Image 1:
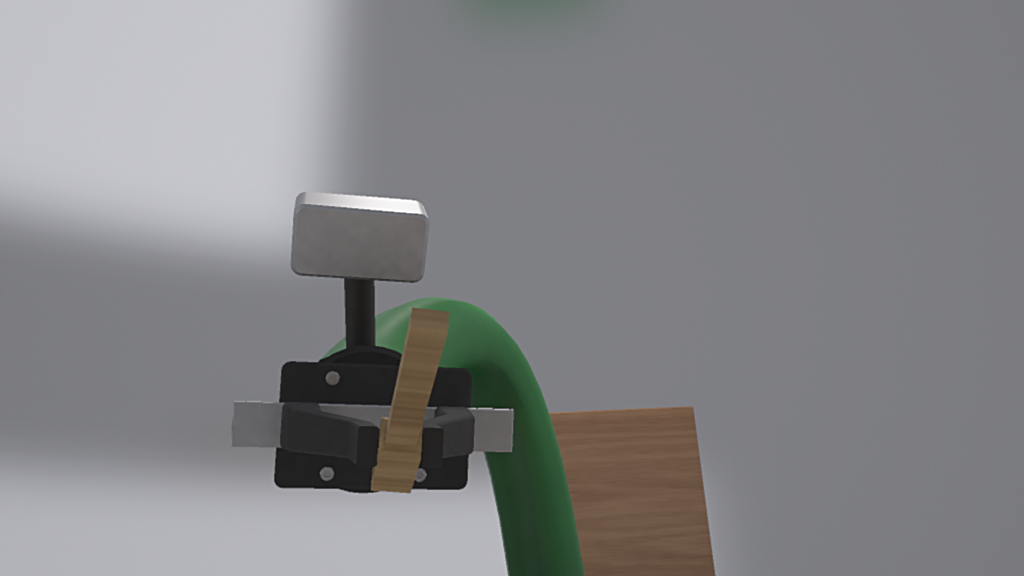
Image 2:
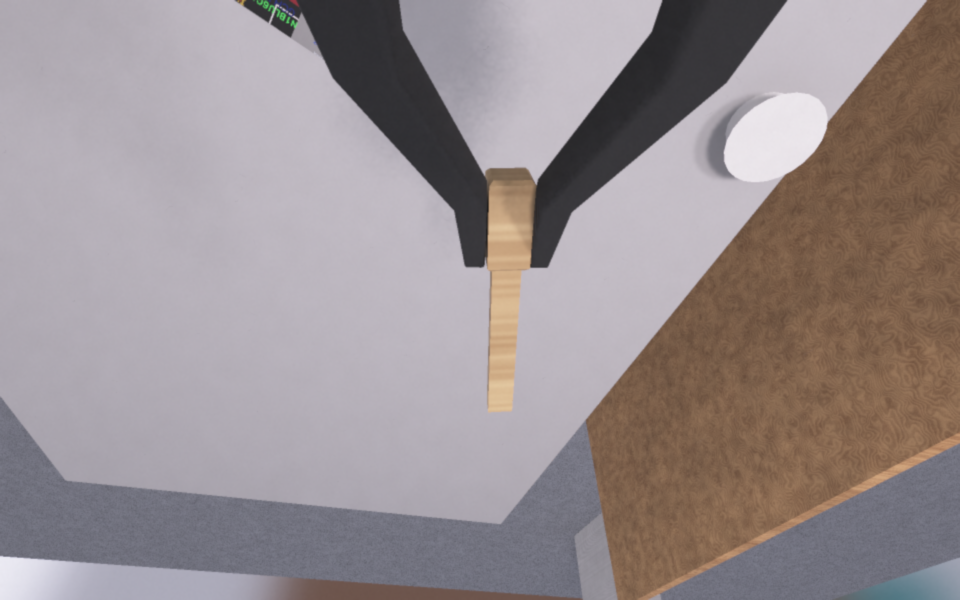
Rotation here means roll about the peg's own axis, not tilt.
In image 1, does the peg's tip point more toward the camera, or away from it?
Toward
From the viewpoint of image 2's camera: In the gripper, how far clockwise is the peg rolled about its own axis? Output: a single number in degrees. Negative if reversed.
-4
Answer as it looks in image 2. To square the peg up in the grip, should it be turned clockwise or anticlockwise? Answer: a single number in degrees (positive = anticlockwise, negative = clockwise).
-4
